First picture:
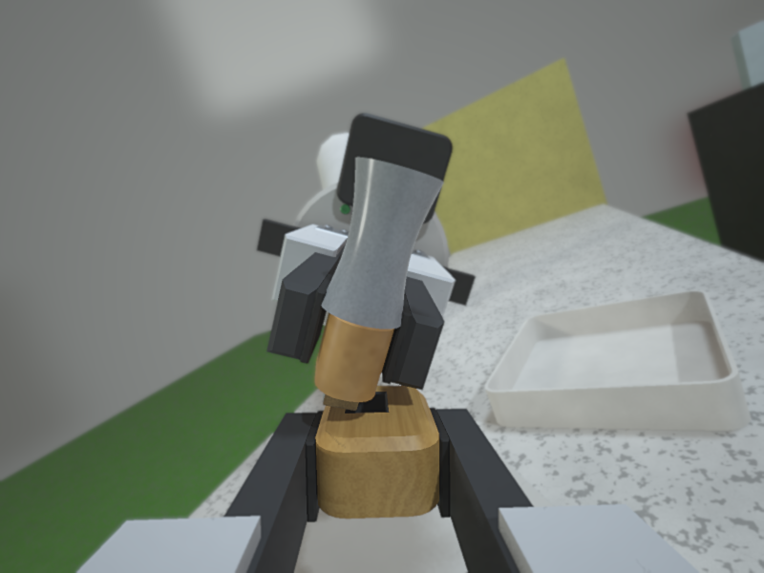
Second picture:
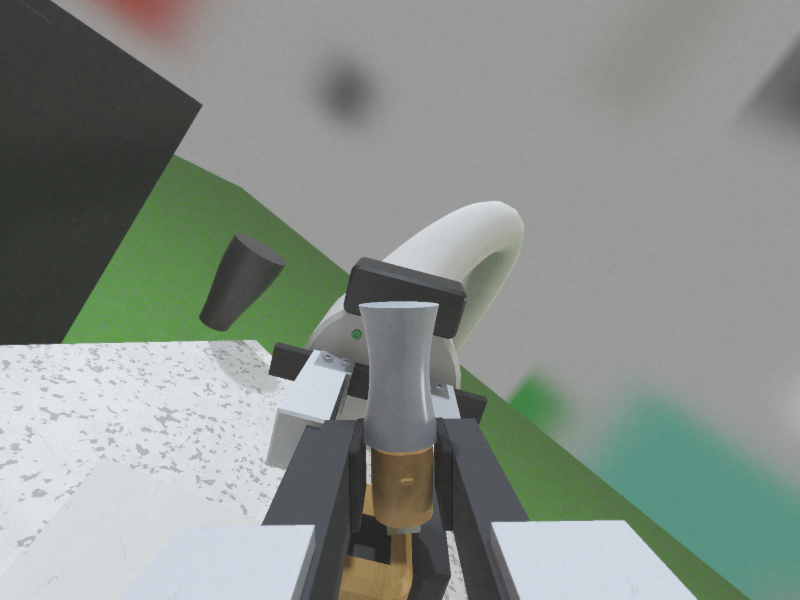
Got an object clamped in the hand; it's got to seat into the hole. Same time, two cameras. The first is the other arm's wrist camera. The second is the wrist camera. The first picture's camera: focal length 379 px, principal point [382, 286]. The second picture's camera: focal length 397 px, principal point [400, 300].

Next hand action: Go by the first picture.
Swing the object's tail end 15° to the left and 9° away from the viewer, pivoting on its tip. Roll it 7° clockwise, as seen from its tail end. Shift the object 6.9 mm to the right and 3.4 mm away from the viewer. Then slide it straight in.
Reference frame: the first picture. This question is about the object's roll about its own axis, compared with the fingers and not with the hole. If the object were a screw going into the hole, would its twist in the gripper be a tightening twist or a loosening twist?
It would be a loosening twist of 7 degrees.
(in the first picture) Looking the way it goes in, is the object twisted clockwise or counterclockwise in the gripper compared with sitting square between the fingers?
It's twisted counterclockwise in the gripper.
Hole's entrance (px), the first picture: [367, 401]
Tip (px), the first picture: [338, 395]
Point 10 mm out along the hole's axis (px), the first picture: [366, 362]
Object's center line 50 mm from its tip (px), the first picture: [395, 189]
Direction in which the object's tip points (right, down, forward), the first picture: [-0.26, 0.94, 0.21]
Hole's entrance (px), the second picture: [370, 536]
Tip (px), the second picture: [400, 520]
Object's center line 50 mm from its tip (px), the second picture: [398, 320]
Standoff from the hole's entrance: 3.1 mm
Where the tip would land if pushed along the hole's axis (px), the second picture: [397, 530]
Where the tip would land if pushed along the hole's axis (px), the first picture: [339, 408]
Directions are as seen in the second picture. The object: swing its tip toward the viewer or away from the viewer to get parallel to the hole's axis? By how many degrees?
Away, 5°
